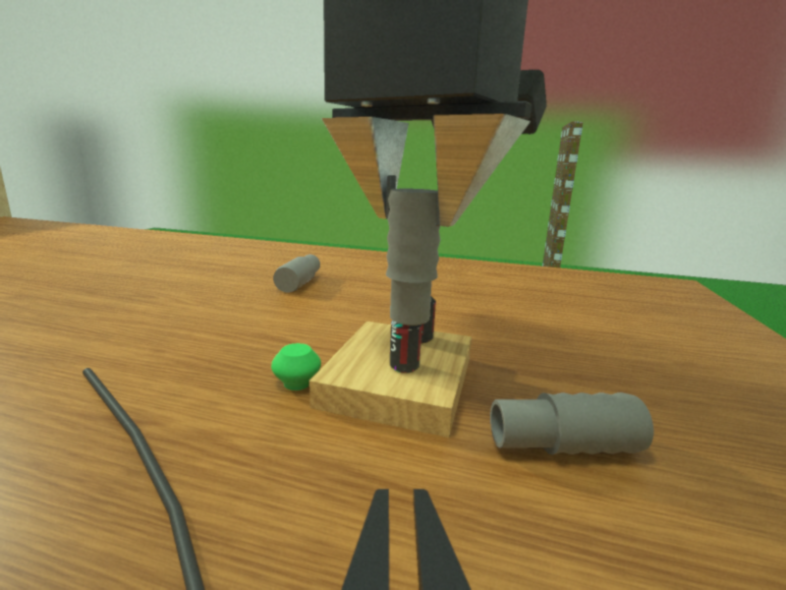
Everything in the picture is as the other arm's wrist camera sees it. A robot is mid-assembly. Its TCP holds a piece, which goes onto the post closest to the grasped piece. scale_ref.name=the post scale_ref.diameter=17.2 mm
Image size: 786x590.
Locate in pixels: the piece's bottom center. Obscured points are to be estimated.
(409, 317)

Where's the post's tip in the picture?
(406, 319)

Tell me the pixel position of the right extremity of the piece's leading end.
(429, 318)

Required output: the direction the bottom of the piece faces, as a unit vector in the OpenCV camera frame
[-0.03, 0.96, 0.29]

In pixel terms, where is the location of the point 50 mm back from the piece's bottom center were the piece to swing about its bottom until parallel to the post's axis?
(414, 225)

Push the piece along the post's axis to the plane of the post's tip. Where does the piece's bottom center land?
(409, 321)
